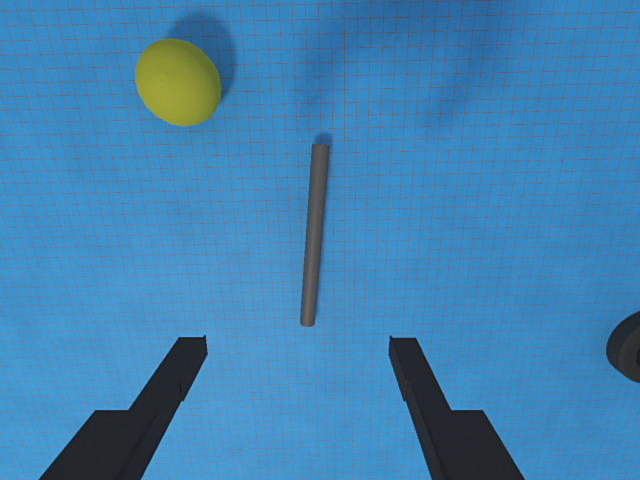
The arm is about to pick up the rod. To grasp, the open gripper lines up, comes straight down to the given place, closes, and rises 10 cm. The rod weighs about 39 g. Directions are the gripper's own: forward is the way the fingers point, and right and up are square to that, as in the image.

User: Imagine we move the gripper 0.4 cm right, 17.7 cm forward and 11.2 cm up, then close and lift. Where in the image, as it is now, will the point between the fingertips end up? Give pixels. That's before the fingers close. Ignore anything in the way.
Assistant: [312, 126]

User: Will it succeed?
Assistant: No

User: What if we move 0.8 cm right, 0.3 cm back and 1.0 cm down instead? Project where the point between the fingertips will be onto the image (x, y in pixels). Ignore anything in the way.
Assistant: [314, 364]

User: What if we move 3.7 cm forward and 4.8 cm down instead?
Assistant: [302, 373]

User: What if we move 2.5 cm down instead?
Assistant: [298, 383]

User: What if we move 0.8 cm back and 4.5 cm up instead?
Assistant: [295, 269]

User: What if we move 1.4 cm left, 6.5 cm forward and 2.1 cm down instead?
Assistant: [284, 315]

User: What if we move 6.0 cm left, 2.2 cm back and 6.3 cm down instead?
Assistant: [179, 477]

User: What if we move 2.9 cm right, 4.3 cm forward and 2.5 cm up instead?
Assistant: [347, 268]

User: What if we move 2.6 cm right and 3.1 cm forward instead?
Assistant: [344, 314]
